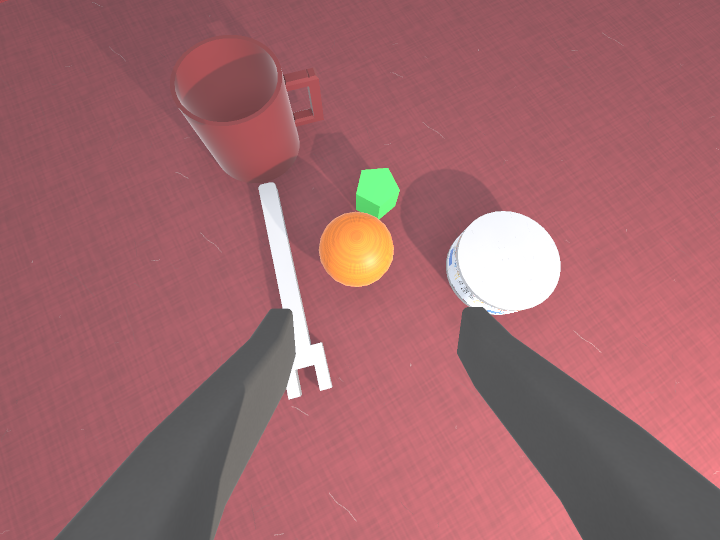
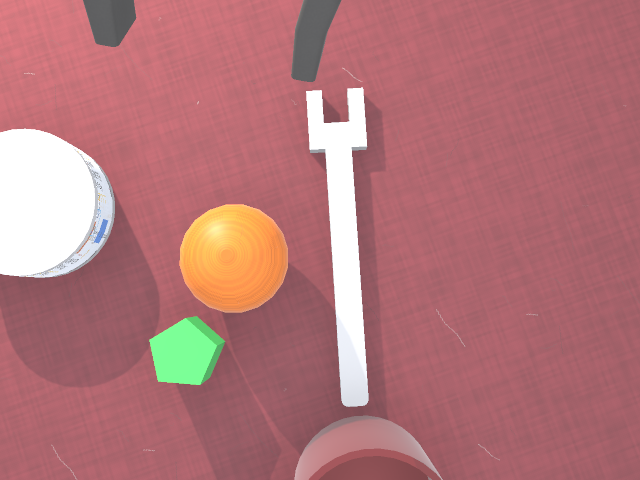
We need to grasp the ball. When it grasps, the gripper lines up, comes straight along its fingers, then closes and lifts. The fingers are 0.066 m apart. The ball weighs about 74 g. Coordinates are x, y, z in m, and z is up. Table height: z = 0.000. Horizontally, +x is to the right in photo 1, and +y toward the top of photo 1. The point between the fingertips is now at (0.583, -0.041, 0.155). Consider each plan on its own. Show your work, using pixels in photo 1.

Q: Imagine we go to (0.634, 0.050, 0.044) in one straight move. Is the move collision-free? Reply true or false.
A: Path of the gripper's tip: (377, 333) to (428, 225)
Height above the table: 0.155 m to 0.044 m
After 0.124 m, a finger hits the ball at (365, 250).
Answer: false

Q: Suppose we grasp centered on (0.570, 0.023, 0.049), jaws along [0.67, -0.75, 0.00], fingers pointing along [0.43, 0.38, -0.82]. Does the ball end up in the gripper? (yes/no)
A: Open fingertips: (320, 225) and (377, 287)
Their height above the table: 0.049 m
Way in: clear.
The fingers overlap it by 0.009 m from their tips.
They meet a corner or a slope.
That's too steep for friction to hold.
Answer: no

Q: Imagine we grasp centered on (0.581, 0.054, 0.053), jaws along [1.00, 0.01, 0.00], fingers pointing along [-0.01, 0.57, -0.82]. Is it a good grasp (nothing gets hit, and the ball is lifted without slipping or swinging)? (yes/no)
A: Open fingertips: (320, 216) and (404, 216)
Their height above the table: 0.053 m
Way in: clear.
The fingers overlap it by 0.018 m from their tips.
They meet a corner or a slope.
That's too steep for friction to hold.
Answer: no

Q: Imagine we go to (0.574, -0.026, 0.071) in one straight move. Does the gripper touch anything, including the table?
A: Path of the gripper's tip: (377, 333) to (352, 316)
Height above the table: 0.155 m to 0.071 m
Nothing is in the way.
Answer: No

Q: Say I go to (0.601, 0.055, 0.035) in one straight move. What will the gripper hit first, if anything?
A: Path of the gripper's tip: (377, 333) to (385, 223)
Height above the table: 0.155 m to 0.035 m
After 0.119 m, a finger hits the ball at (339, 251).
Answer: The ball
